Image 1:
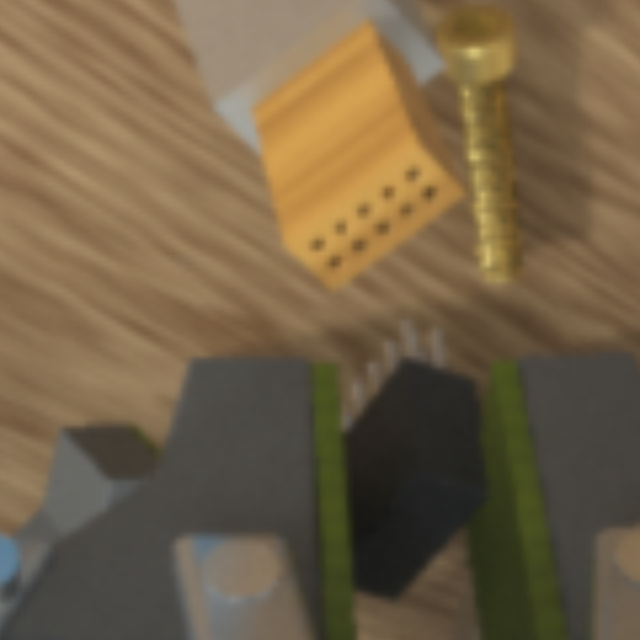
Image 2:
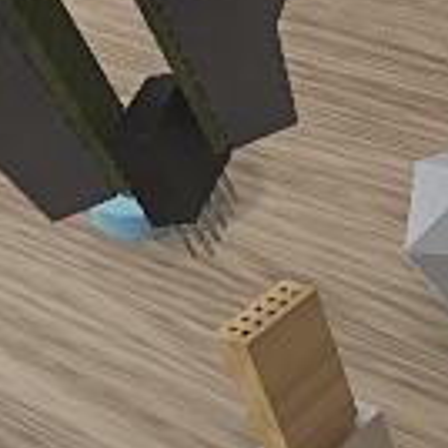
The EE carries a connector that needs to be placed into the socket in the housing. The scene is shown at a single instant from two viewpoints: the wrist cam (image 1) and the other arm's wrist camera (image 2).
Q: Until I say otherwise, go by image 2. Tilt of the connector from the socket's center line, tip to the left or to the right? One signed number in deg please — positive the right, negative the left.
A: 7

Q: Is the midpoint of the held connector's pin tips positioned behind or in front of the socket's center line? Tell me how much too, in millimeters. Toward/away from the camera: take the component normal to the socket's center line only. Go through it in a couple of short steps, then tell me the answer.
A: Image 2: tip at [216, 228], socket at [265, 310]
Image 1: tip at [388, 370], socket at [375, 219]
Let g be the gap along the axis, d the offset away from image 2's camera, and s the offset to the right in image 2
s ≈ -2.1 mm
In image 2 it looks 11.8 mm out along the axis: 0.86 g + 0.5 d = 11.8
In image 1 it looks 11.8 mm out along the axis: 0.57 g - 0.81 d + 0.15 s = 11.8
Solving: g = 15.9 mm, d = -3.8 mm
Final answer: 3.8 mm in front

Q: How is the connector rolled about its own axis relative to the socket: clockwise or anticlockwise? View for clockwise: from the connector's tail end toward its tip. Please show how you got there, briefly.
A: Across its tip, its midline runs from [204, 229] to [227, 226]
Matched to the socket, that would run from [207, 225] to [224, 230]
So it's rolled about 25° anticlockwise
Final answer: Anticlockwise

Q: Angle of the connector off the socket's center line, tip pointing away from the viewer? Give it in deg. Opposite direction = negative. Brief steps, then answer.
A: Tip at [216, 228]
10 mm back along its center line: [179, 162]
If it were straight, that would be at [187, 155]
The difference has a component of 3.0 px toward the viewer
At about 3.13 px/mm, that's 3.0 / 3.13 = 1.0 mm
Its tail end leans asin(1.0 / 10) = 6° that way, so its tip points away from the viewer
Final answer: 6

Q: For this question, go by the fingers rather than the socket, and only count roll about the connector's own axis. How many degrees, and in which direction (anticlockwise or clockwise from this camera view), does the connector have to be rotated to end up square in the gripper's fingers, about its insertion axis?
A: 25°, anticlockwise

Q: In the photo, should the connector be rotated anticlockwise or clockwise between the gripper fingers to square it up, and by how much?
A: It should be rotated 25° anticlockwise between the fingers.
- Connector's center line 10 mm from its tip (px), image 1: [398, 462]
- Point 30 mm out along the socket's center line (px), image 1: [451, 443]
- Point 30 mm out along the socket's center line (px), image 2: [187, 107]
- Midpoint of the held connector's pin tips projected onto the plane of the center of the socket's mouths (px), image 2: [255, 328]
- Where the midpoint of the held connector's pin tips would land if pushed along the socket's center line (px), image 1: [354, 259]

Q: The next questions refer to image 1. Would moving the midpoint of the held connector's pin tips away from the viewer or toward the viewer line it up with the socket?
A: Toward

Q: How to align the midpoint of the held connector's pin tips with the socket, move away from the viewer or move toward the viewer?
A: Toward
